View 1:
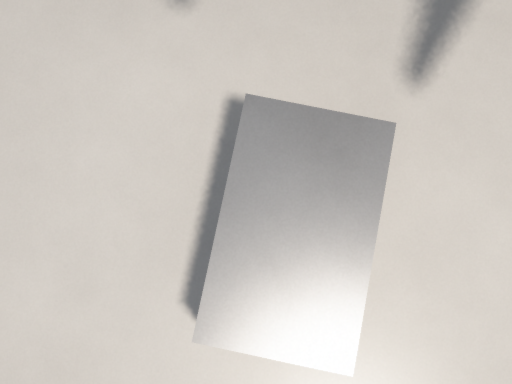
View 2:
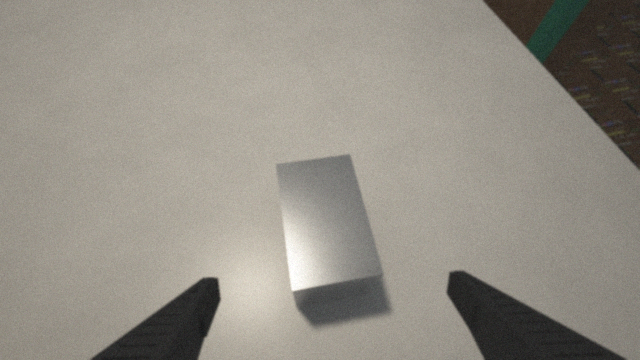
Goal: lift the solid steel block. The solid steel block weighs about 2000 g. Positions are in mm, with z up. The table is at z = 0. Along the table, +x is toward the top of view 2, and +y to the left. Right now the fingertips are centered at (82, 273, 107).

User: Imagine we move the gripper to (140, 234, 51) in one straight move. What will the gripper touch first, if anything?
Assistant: The solid steel block
